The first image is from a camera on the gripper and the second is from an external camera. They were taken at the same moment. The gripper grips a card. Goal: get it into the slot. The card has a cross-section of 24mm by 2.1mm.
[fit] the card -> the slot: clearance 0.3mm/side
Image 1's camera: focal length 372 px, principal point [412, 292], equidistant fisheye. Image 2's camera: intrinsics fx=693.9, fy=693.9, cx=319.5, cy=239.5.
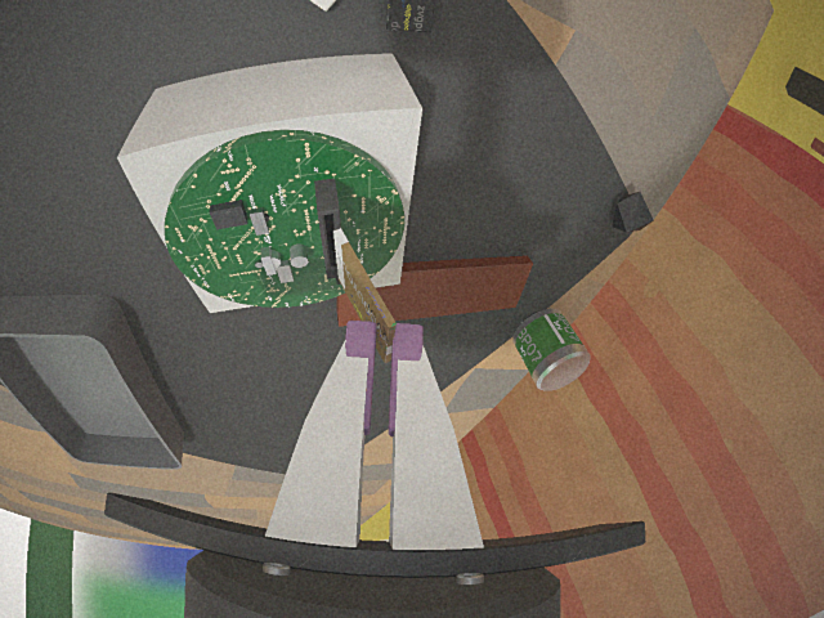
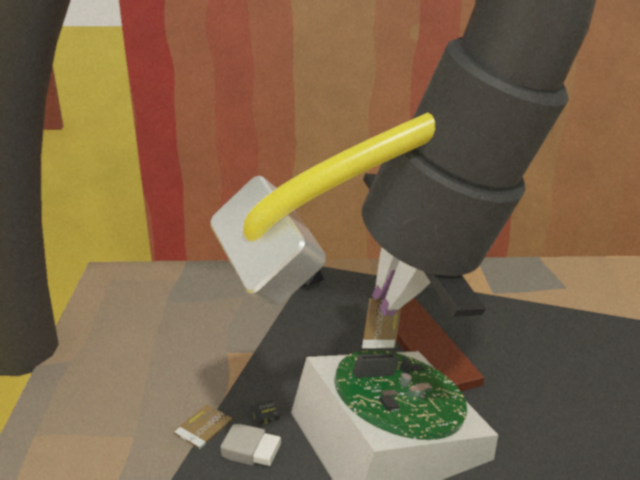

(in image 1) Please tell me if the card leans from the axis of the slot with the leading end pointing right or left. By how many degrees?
Left, 16°

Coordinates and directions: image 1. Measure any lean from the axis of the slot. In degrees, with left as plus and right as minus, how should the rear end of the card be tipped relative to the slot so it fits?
+16°

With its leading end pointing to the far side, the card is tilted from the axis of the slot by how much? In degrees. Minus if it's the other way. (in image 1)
-2

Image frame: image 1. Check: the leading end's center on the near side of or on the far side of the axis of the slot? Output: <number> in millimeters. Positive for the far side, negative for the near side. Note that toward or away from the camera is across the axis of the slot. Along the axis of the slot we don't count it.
-1

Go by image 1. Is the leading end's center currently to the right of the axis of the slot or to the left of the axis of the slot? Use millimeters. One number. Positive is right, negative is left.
+2

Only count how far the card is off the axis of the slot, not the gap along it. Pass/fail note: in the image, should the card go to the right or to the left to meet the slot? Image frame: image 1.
To the left
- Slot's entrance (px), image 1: [332, 243]
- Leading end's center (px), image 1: [339, 255]
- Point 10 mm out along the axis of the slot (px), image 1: [335, 269]
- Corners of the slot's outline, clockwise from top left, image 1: [324, 216], [333, 215], [338, 266], [331, 267]
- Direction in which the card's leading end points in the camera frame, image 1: [-0.49, -0.77, 0.40]
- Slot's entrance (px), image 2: [378, 356]
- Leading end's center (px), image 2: [378, 347]
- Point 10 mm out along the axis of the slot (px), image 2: [383, 343]
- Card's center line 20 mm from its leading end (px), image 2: [383, 317]
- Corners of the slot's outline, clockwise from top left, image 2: [361, 355], [393, 354], [395, 356], [363, 358]
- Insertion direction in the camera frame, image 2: [-0.24, 0.90, 0.36]
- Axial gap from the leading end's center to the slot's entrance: 6 mm
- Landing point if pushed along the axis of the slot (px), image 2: [376, 354]
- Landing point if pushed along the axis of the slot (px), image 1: [337, 241]
